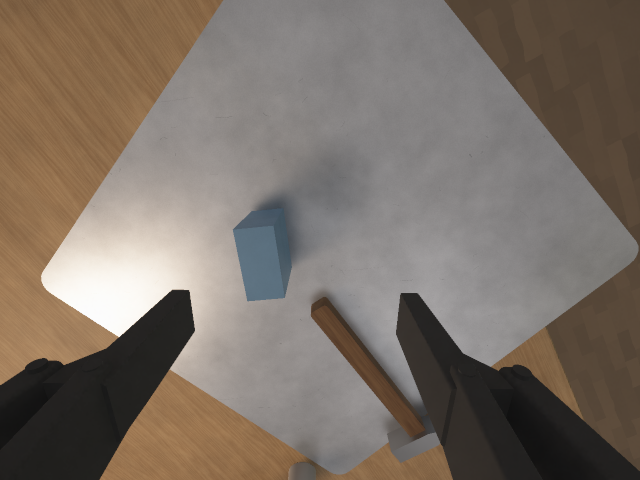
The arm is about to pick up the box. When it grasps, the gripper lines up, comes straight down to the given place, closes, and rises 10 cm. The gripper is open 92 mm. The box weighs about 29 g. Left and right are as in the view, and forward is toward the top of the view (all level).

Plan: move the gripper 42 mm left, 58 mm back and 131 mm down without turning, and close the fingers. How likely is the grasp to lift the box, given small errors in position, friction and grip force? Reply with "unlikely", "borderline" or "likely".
borderline
